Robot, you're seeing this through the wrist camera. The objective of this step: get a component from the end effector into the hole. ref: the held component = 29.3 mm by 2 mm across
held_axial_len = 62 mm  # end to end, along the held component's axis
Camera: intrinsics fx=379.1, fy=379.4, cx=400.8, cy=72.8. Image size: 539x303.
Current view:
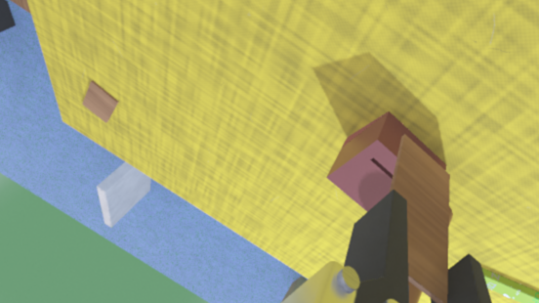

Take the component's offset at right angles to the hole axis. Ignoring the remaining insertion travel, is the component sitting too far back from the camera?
No.
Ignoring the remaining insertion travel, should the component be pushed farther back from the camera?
Yes.
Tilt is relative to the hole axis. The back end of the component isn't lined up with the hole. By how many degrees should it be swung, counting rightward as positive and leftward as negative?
-3°
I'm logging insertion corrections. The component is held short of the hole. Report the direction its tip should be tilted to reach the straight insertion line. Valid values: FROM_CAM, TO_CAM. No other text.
TO_CAM
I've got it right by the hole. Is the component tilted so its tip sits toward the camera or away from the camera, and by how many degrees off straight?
Tip away from the camera, 4°
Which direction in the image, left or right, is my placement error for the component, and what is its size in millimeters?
Right, 15 mm
